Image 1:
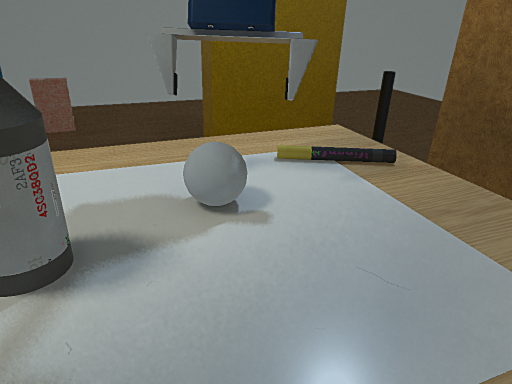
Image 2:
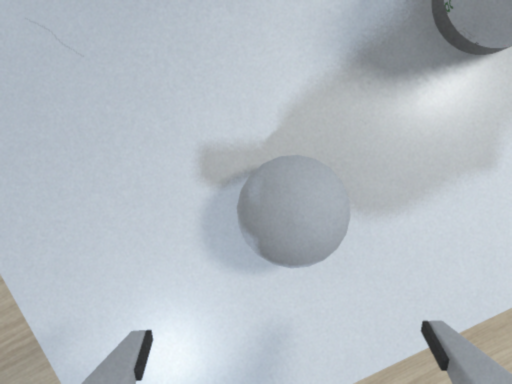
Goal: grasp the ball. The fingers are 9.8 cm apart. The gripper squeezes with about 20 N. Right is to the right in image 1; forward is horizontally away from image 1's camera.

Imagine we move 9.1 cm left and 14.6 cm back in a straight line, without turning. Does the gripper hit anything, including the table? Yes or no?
Yes
